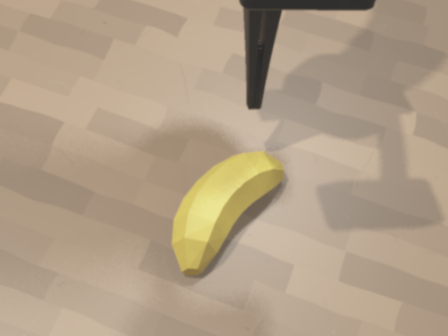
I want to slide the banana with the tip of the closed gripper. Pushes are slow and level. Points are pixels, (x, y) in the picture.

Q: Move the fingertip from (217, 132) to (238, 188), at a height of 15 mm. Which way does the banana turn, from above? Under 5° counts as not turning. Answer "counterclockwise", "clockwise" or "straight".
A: clockwise
